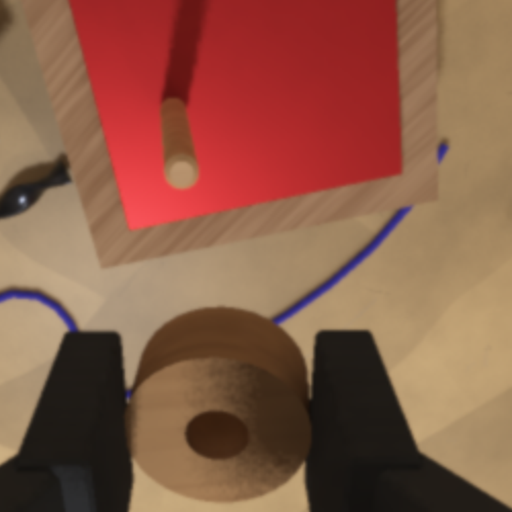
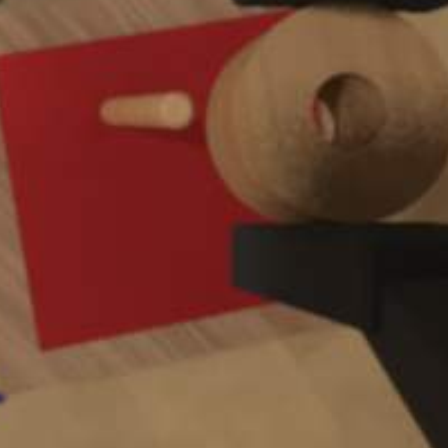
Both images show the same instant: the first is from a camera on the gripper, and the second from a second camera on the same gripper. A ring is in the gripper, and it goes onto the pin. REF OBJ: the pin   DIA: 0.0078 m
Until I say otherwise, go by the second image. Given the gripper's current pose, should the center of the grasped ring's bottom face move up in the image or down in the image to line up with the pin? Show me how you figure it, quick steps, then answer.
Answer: Leading end at [301, 126], pin at [178, 110]
Gap along the axis ≈ 73.4 mm
Pushed straight on, it lands at [143, 121]
Its miss has a component of 11.5 px down in the image
Scale that way ≈ 4.6 px/mm
Offset = 11.5 / 4.6 = 2.5 mm
Answer: Up
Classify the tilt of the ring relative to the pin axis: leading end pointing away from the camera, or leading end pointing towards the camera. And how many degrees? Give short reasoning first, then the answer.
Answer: If it were straight, the ring would be seen about 27° from end-on
It's seen about 25° from end-on
Its tail end leans 27 - 25 = 2° towards the camera, so its leading end points away from the camera
Answer: 2° away
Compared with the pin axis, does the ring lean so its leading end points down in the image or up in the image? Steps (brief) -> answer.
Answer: Leading end at [301, 126]
10 mm back along its center line: [339, 114]
If it were straight, that would be at [343, 128]
The difference has a component of 14.0 px up in the image
At about 9.05 px/mm, that's 14.0 / 9.05 = 1.5 mm
Its tail end leans asin(1.5 / 10) = 9° that way, so its leading end points down in the image
Answer: Down
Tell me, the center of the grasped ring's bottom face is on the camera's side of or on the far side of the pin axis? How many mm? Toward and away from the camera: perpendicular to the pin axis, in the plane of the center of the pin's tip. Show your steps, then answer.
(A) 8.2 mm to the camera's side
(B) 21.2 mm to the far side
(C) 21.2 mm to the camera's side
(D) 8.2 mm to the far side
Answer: The second image: leading end at [301, 126], pin at [178, 110]
The first image: leading end at [223, 379], pin at [181, 173]
Let g be the gap along the axis, d the offset away from the second image's camera, and s the offset downward in the second image
s ≈ 2.5 mm
In the second image it looks 14.9 mm out along the axis: 0.31 g + 0.95 d - 0.02 s = 14.9
In the first image it looks 28.6 mm out along the axis: 0.28 g - 0.95 d + 0.1 s = 28.6
Solving: g = 73.4 mm, d = -8.2 mm
Answer: A
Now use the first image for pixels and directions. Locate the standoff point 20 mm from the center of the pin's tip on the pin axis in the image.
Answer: [186, 202]
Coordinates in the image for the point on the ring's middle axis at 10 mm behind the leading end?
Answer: [218, 423]
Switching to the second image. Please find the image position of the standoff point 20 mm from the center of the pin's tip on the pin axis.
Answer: [211, 109]
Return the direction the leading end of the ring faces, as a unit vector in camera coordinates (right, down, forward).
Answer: [-0.09, 0.07, 0.99]
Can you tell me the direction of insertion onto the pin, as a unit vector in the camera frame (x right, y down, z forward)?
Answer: [-0.14, -0.08, 0.99]
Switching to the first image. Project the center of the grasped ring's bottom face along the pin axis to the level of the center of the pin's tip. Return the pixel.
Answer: [194, 208]
